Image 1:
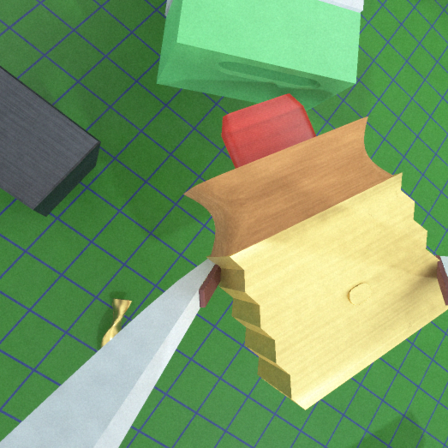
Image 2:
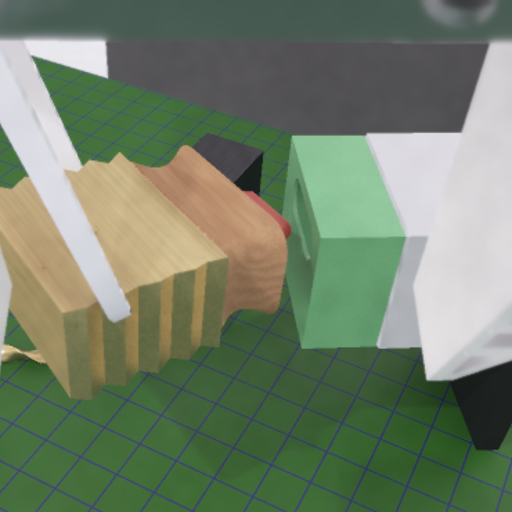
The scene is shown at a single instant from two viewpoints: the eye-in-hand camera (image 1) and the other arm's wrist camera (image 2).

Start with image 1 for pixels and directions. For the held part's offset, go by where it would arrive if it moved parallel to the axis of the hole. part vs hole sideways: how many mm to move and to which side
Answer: 3 mm, right
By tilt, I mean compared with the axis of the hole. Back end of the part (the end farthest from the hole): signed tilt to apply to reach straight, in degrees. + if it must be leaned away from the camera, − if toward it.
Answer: -6°
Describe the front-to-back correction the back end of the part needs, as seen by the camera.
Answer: Leaning toward the camera
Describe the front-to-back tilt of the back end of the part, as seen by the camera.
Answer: Leaning away from the camera
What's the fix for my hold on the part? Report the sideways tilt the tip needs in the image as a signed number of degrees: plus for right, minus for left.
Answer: 29°
